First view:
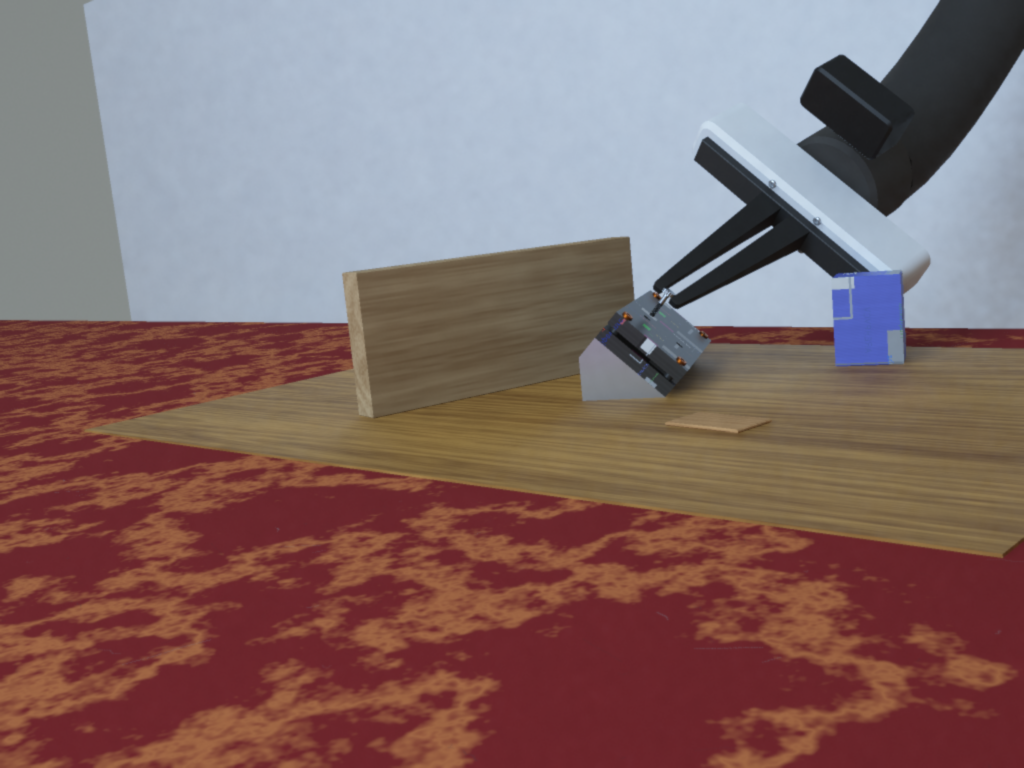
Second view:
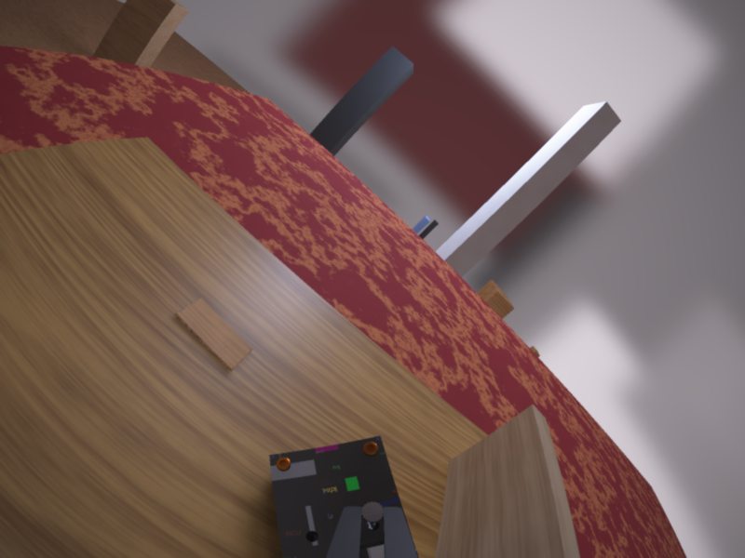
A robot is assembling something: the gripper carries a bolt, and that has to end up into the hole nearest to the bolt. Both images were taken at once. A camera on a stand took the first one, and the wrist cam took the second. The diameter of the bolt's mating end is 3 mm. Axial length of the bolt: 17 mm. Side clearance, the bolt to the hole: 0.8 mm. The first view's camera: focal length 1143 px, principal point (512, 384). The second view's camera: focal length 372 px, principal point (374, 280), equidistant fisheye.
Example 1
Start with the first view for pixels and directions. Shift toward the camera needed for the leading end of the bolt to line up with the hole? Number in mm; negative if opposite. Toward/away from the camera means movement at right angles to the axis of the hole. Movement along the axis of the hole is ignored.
0.4
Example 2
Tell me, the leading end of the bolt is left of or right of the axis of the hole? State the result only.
Right
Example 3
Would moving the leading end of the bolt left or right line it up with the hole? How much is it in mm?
Left, 1.0 mm
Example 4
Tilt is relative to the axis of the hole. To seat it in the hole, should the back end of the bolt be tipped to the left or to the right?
right
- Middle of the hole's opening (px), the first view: (647, 317)
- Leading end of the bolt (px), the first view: (651, 315)
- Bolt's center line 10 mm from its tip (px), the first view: (662, 300)
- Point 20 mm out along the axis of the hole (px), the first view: (670, 289)
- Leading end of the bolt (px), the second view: (370, 525)
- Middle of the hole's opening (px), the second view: (373, 524)
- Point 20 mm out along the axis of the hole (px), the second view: (373, 510)
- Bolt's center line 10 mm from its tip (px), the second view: (372, 517)
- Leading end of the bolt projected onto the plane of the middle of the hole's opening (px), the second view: (370, 526)
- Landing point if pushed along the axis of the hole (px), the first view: (648, 319)
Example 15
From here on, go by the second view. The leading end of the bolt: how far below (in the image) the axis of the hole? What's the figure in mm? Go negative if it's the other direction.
0.7
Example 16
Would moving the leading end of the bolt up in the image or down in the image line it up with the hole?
Up
